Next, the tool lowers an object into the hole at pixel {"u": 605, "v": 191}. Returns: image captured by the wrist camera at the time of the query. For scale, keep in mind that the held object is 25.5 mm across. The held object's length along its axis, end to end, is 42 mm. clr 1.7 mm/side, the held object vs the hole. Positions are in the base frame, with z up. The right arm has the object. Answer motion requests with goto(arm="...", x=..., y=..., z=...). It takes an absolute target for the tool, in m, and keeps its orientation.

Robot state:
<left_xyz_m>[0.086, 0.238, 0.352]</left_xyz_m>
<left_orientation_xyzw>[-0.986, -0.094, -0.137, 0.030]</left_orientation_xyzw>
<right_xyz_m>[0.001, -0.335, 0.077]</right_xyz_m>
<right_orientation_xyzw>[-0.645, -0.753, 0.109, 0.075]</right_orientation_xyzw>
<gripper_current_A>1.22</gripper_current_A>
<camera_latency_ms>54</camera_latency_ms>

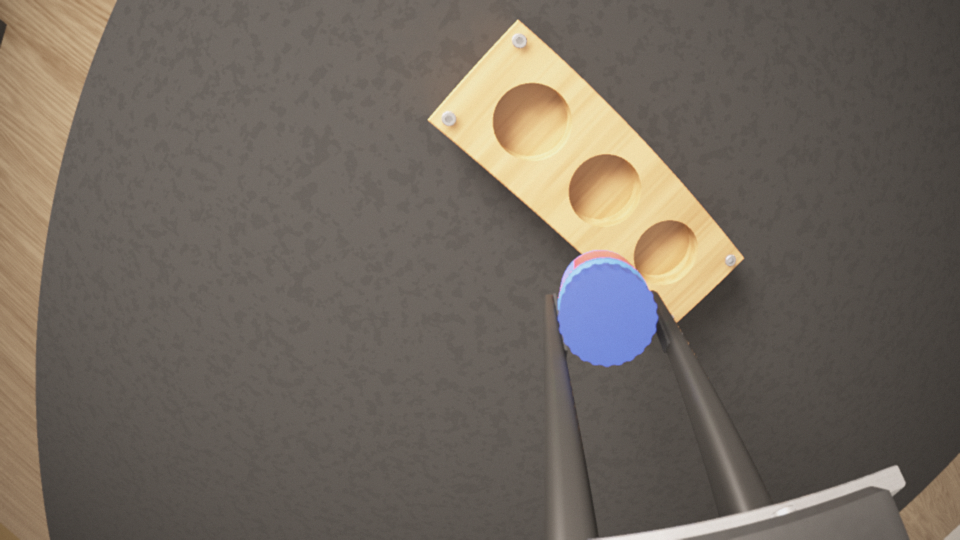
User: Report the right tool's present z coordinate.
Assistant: 0.077
